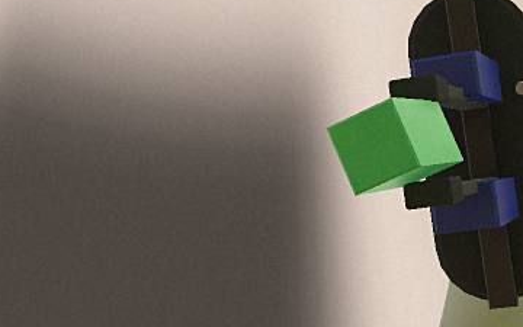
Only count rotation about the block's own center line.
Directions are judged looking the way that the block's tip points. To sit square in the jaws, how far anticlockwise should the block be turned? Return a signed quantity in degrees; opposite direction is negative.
16

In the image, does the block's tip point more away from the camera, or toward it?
Toward

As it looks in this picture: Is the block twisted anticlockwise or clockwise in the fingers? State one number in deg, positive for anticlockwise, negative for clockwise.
16

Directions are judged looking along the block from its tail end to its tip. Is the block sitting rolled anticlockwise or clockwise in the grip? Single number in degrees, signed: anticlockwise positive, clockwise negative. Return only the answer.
-16
